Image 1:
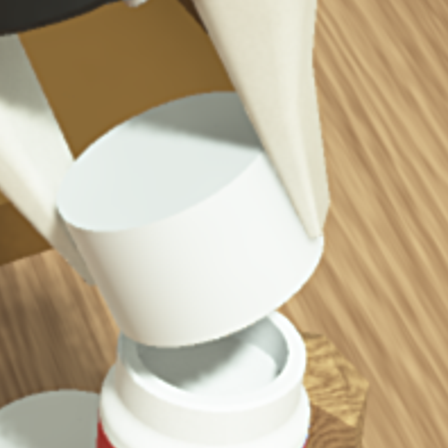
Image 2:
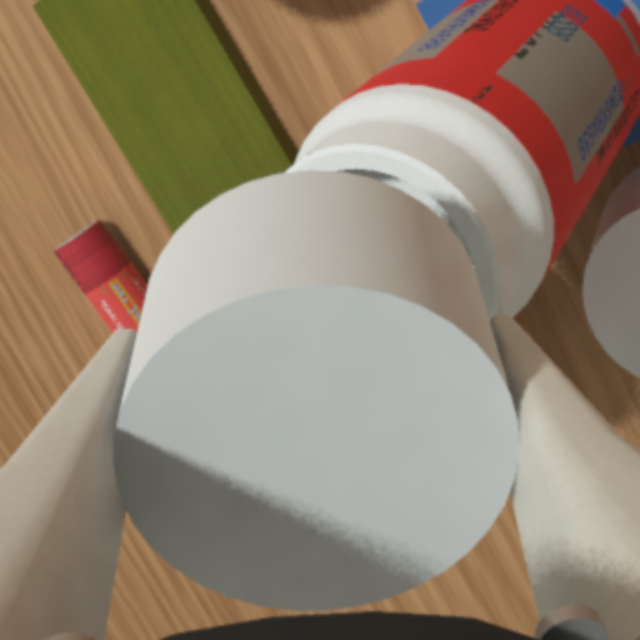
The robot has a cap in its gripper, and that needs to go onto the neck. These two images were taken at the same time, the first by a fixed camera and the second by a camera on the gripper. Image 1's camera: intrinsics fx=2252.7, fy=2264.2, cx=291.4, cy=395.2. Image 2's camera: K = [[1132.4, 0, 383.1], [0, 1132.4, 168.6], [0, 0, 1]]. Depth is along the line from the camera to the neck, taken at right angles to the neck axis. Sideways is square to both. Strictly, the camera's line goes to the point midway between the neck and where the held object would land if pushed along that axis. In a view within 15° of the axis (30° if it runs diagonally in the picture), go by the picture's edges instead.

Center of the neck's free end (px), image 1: [212, 345]
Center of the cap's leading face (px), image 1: [218, 275]
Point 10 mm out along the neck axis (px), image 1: [216, 306]
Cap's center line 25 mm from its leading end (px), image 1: [169, 170]
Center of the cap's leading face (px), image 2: [314, 321]
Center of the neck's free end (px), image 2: [375, 266]
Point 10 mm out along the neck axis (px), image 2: [345, 300]
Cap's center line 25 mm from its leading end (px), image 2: [318, 445]
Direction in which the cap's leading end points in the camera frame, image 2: [-0.07, -0.42, 0.90]
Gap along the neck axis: 20 mm
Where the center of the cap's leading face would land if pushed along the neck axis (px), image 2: [375, 252]
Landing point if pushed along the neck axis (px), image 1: [209, 353]
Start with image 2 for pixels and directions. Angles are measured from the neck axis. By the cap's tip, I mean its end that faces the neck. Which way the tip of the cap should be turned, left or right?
It should be turned to the right.
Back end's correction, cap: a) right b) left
b
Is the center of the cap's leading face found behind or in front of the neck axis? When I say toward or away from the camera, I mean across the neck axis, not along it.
In front
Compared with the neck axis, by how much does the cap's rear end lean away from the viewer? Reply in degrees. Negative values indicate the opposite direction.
-17.2
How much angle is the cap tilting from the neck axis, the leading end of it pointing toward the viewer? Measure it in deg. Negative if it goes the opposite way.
-17.2
